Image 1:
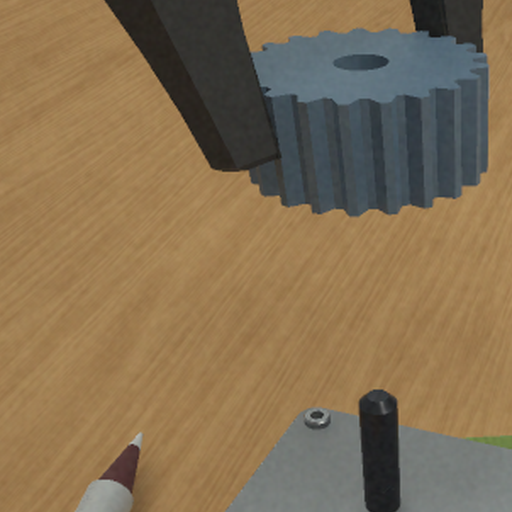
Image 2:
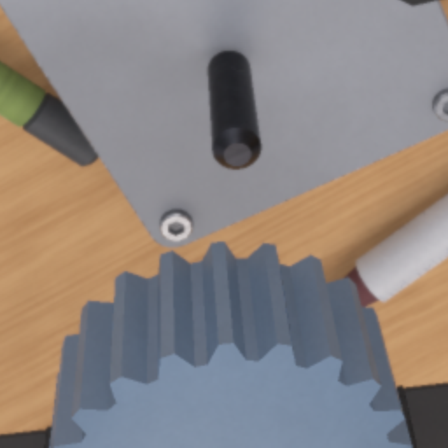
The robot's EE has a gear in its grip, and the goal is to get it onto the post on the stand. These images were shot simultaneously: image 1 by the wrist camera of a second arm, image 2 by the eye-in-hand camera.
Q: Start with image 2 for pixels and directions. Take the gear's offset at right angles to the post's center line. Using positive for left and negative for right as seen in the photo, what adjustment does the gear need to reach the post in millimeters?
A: -3.7 mm
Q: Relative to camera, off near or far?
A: Far
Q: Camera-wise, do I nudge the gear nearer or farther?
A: nearer
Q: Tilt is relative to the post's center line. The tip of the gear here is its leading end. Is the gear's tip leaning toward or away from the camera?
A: It's leaning toward the camera.
